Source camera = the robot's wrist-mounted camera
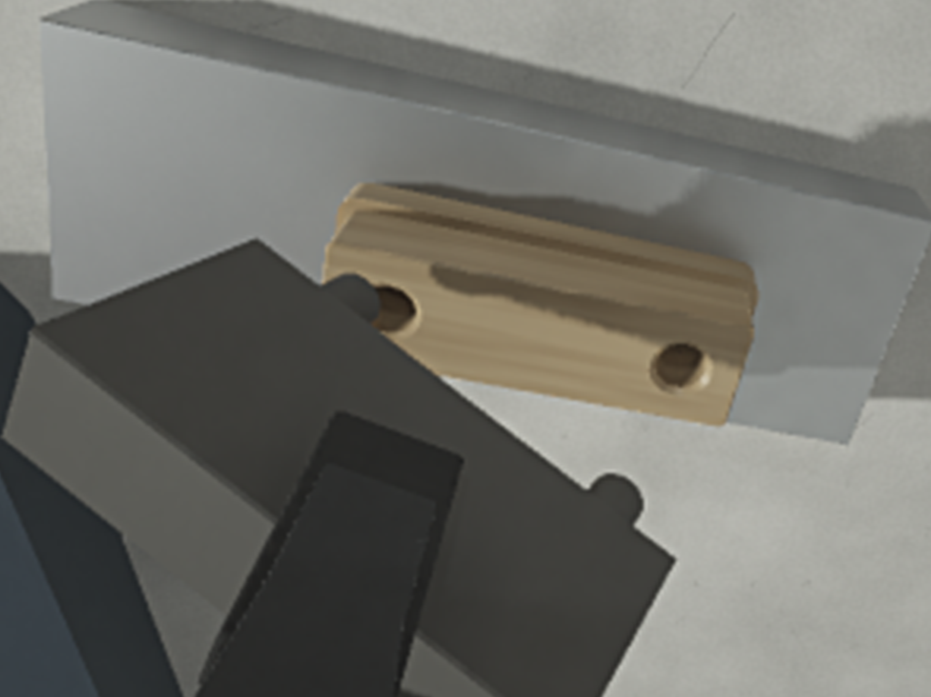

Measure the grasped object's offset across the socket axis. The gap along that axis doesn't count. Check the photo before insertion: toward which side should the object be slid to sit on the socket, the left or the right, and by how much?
The right, 5 mm
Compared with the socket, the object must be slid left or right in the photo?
Right
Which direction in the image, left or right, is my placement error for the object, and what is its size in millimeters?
Left, 5 mm
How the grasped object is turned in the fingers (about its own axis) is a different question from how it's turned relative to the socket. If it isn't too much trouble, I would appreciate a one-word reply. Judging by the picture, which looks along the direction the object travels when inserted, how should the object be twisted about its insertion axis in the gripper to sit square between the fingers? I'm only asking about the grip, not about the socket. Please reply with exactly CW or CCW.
CCW
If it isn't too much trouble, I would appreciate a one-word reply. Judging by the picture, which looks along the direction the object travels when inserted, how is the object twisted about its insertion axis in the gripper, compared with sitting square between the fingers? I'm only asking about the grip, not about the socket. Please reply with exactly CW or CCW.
CW
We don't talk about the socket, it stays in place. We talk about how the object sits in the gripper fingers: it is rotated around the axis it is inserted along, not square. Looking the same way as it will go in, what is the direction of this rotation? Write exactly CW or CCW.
CW
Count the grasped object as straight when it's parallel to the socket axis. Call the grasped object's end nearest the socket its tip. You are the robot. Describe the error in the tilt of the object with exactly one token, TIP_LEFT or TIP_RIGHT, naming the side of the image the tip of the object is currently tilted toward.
TIP_RIGHT
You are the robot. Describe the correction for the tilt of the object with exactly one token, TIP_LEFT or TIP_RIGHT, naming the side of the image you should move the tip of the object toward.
TIP_LEFT
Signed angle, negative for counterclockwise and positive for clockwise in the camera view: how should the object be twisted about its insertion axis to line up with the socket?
-17°
